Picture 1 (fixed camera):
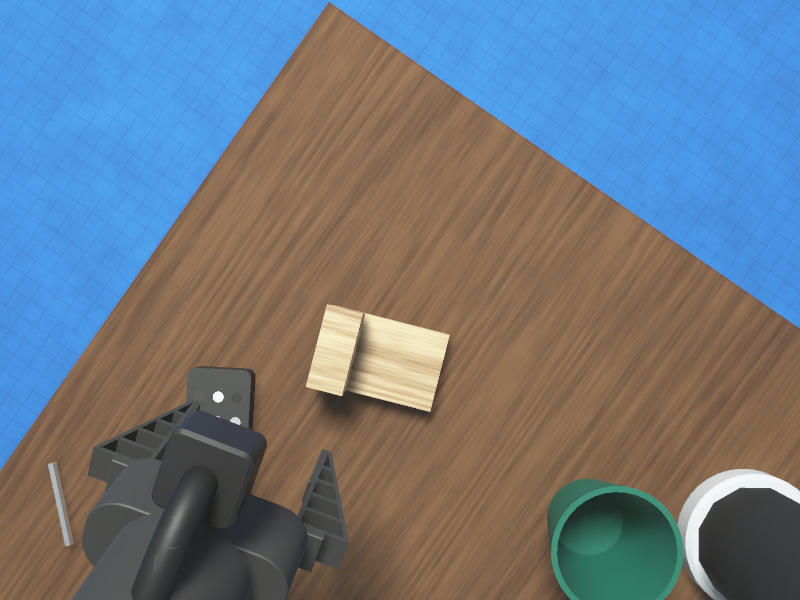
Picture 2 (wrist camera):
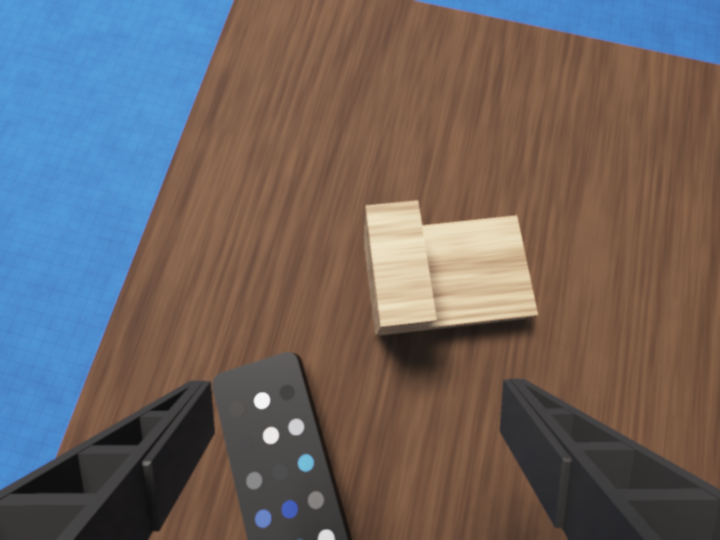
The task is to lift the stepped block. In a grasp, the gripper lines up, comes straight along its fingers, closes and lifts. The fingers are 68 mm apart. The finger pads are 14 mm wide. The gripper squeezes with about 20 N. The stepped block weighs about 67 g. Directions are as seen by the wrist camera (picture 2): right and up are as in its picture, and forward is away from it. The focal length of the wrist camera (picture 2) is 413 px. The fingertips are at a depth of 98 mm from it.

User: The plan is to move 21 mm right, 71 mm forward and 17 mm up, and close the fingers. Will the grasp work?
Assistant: Yes.

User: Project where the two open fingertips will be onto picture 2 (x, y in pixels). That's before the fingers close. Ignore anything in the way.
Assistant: [325, 306] and [491, 305]
